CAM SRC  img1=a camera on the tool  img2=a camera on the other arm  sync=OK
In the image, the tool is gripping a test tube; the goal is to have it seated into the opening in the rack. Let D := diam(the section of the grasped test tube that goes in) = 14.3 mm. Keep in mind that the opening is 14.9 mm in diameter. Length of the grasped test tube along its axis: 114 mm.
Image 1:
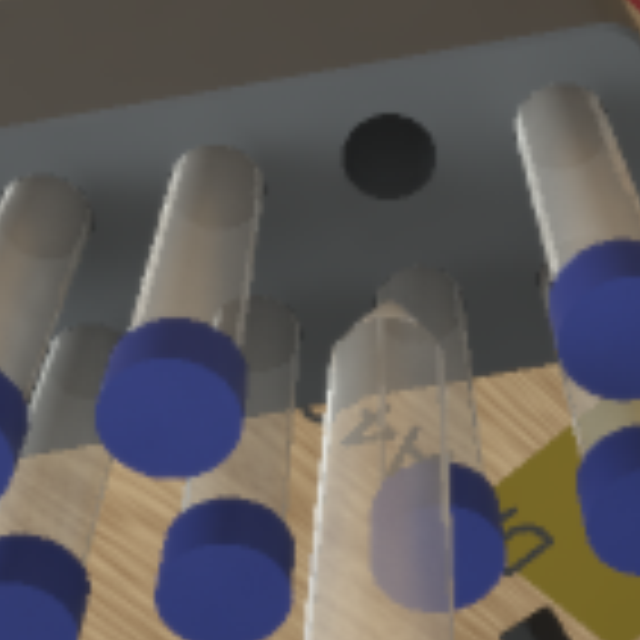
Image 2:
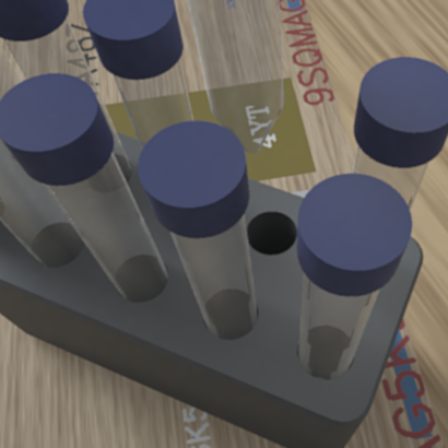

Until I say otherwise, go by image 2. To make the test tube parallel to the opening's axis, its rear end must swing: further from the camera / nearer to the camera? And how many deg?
nearer, 1.2°
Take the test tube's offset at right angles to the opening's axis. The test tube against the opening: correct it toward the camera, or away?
away
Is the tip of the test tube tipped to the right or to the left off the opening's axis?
right
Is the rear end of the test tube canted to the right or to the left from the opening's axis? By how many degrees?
left, 1.6°
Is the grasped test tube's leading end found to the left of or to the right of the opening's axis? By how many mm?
left, 3.3 mm
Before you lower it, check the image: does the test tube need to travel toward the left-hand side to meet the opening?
No
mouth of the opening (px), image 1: [389, 157]
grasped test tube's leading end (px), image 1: [389, 313]
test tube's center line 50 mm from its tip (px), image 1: [381, 566]
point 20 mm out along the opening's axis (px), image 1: [392, 214]
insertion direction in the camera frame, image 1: [-0.08, -0.43, 0.90]
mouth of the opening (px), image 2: [271, 232]
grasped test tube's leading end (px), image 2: [252, 147]
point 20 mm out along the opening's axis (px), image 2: [269, 191]
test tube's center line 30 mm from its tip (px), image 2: [236, 21]
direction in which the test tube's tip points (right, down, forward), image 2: [0.03, 0.43, 0.90]
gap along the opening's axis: 40.8 mm
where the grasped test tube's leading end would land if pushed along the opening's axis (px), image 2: [260, 242]
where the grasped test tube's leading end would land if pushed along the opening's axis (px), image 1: [384, 182]
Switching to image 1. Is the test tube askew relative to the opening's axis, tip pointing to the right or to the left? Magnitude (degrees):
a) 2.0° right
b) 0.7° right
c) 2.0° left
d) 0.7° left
a
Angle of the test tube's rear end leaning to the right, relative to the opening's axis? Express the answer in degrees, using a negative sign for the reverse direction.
-2.0
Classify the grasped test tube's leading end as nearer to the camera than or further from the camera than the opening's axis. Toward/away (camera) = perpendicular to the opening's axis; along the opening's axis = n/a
further
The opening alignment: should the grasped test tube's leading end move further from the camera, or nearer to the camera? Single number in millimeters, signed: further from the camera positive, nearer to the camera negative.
-4.3
